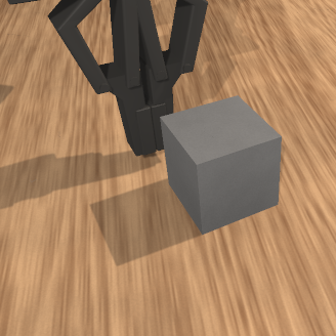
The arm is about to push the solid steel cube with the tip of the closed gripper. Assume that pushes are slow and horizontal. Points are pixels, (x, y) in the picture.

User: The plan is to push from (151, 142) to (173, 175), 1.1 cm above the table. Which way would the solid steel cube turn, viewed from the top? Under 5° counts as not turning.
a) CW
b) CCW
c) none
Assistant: b
